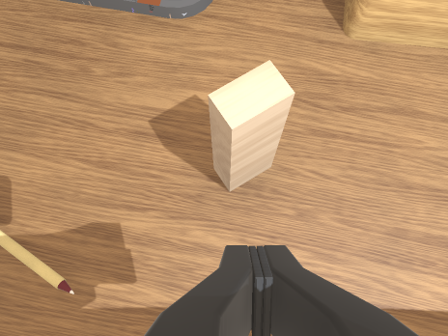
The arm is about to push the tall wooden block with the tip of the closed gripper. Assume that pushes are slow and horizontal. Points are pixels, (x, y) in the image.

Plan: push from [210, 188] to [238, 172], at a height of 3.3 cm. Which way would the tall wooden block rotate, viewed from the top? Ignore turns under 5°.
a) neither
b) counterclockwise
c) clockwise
b
